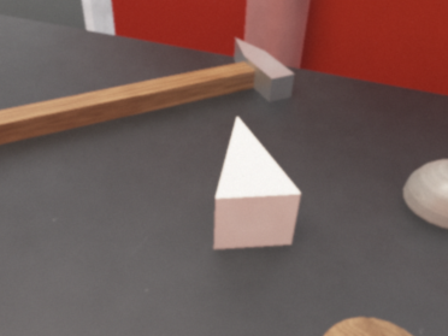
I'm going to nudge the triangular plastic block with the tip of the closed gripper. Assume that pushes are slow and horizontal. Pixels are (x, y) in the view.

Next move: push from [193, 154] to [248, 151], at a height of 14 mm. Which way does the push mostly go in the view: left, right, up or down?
right

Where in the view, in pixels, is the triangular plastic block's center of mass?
[248, 191]

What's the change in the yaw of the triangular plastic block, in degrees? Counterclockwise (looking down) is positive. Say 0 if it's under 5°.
-30
